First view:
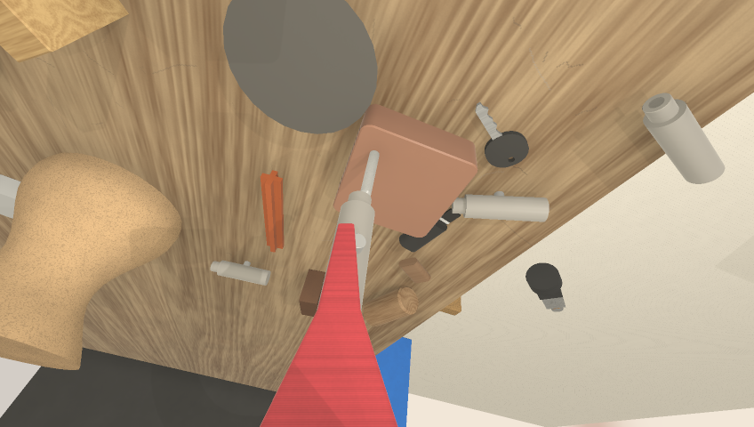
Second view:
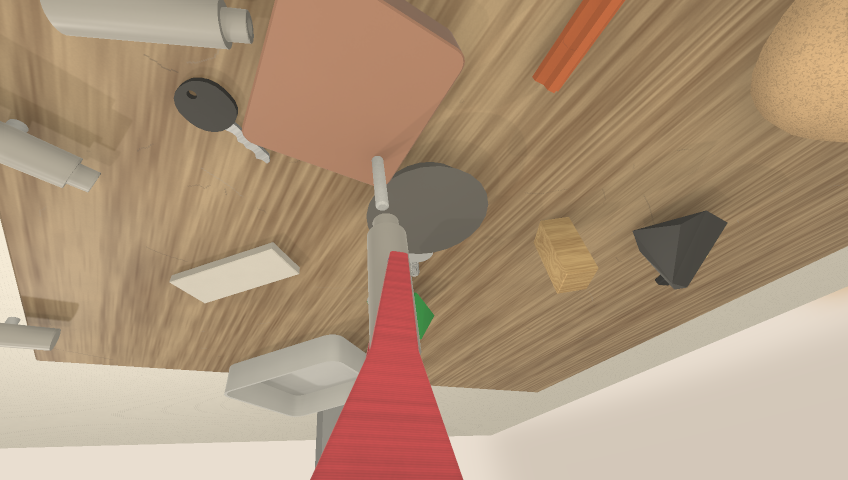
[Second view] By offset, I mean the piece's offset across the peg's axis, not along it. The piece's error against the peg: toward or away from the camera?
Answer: Away
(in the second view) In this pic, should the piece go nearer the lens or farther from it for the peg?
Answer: Nearer
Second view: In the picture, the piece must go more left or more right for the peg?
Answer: More left
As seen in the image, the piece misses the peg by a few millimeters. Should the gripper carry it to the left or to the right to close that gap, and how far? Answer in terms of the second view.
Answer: To the left, 0.7 mm
